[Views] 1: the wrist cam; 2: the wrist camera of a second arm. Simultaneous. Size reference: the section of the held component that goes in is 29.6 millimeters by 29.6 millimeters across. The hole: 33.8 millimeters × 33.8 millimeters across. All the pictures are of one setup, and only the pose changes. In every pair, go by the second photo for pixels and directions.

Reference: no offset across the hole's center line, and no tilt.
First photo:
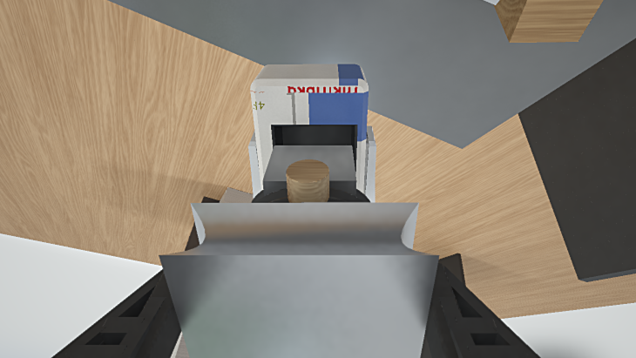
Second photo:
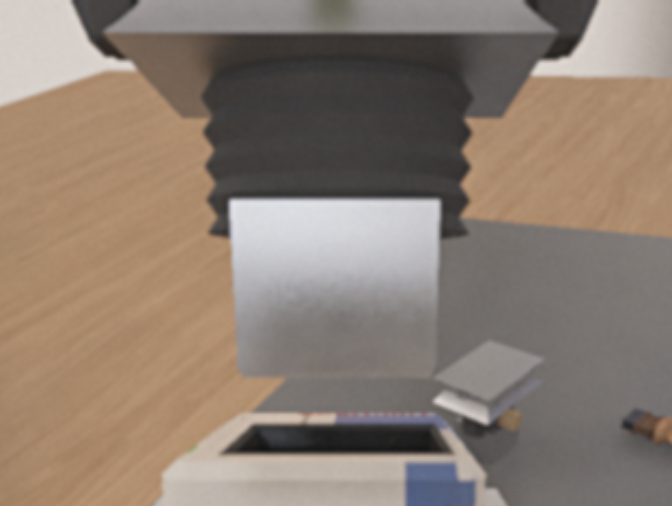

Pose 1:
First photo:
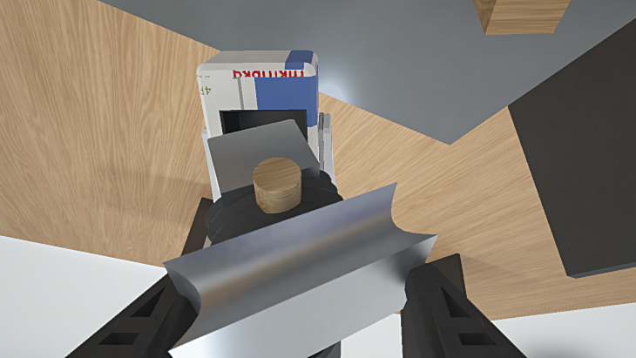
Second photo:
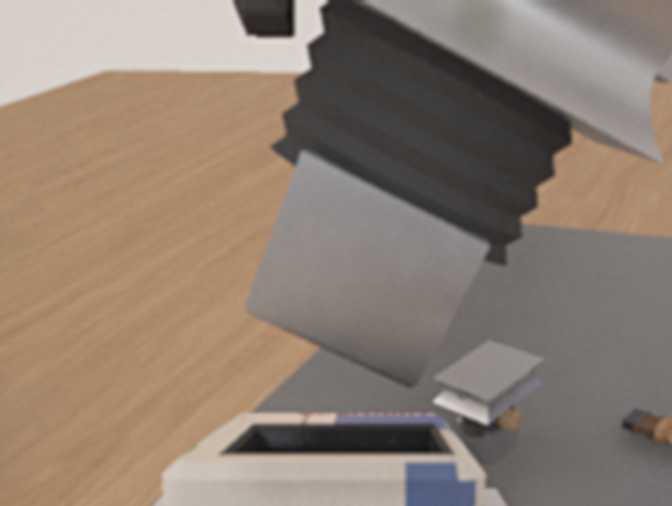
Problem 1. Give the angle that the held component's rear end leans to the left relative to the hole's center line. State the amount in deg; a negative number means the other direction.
-24
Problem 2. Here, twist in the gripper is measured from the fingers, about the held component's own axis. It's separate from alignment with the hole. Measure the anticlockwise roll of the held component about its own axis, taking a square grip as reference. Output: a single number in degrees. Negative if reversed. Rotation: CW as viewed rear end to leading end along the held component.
-4
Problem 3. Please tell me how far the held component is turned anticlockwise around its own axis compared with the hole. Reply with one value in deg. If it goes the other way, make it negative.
0
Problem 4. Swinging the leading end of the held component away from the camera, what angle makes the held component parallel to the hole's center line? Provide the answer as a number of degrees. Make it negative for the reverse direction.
-18

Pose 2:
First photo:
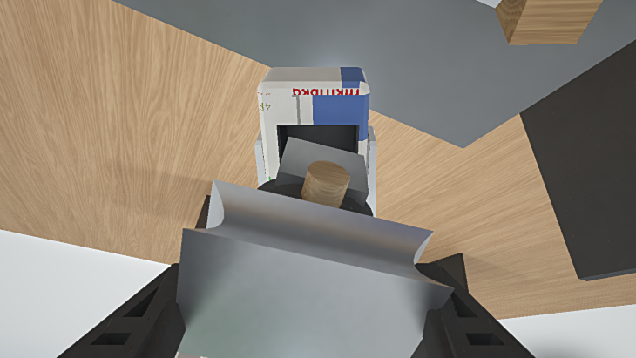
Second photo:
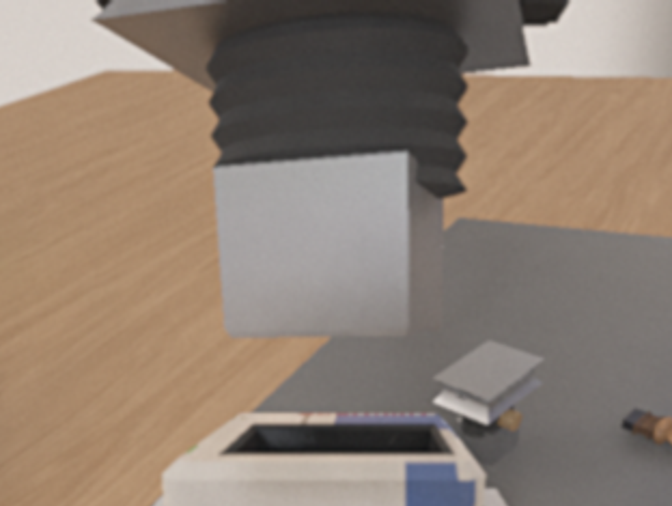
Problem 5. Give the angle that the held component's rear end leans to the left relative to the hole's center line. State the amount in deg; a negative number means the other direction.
+1
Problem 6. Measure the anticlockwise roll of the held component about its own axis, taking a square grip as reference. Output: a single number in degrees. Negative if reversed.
-15
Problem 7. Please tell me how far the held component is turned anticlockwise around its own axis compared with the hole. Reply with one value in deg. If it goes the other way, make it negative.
-15
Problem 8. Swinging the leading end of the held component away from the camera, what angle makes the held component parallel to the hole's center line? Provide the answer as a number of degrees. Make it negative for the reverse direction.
0

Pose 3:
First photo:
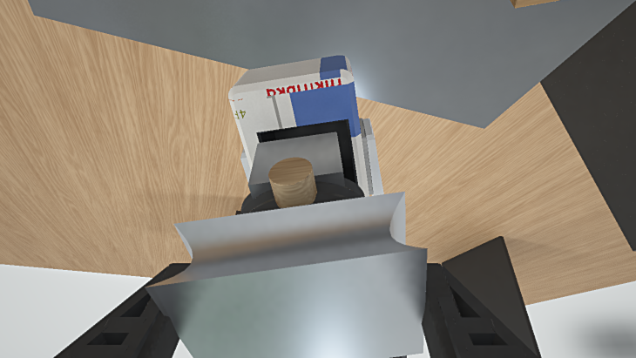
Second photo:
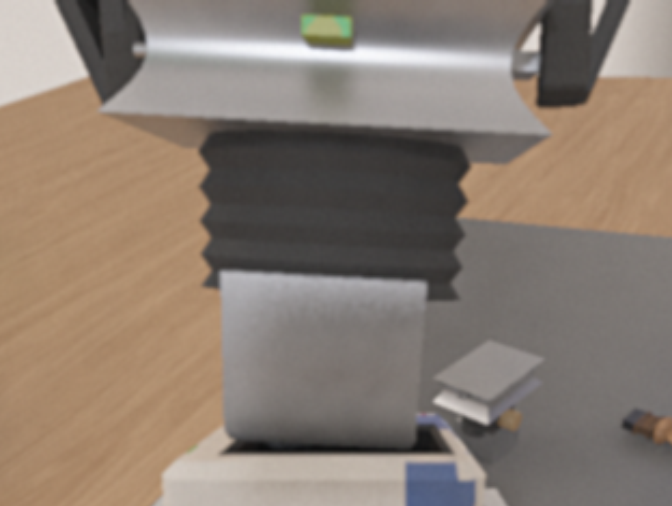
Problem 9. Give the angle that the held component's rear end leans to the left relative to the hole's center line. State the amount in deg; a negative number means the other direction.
-3
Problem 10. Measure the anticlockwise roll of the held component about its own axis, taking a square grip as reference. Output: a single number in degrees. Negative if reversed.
+7
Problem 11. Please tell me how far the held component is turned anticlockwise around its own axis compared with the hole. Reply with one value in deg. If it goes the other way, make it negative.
-2
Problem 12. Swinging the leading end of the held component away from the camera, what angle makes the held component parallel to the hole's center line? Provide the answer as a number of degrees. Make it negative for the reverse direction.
-6

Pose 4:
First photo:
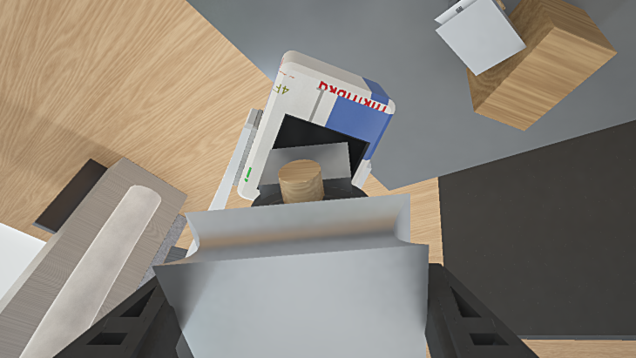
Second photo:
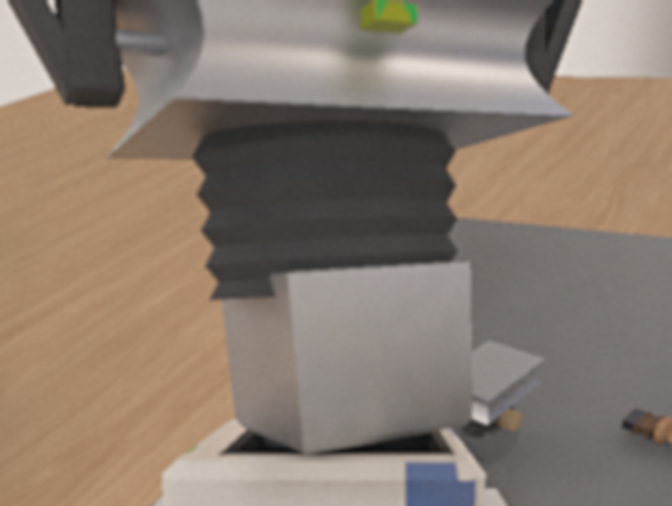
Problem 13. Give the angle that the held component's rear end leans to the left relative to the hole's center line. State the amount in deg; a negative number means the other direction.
+4
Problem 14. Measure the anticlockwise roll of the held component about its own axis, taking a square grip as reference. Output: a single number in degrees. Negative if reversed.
+6
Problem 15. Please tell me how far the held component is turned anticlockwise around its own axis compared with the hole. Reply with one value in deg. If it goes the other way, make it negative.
+29
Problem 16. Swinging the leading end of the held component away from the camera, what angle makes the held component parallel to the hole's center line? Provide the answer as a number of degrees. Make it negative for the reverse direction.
-3

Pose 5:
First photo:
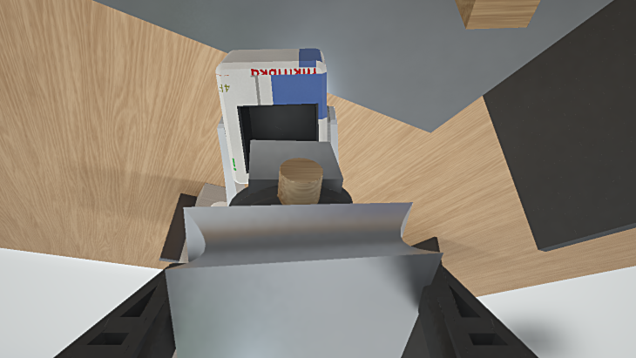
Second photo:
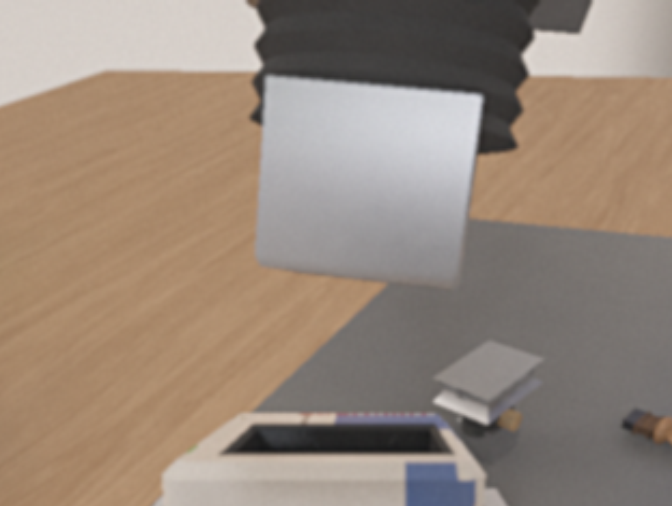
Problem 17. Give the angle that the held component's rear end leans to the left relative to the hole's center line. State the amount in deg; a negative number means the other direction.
-6
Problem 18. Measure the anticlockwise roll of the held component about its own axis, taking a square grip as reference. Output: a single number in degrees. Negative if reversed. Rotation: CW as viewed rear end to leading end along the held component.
-8
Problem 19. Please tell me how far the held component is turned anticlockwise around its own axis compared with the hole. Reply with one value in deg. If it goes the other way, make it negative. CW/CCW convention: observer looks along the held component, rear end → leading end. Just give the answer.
-8
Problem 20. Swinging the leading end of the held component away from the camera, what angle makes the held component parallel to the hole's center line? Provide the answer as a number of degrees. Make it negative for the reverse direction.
-2
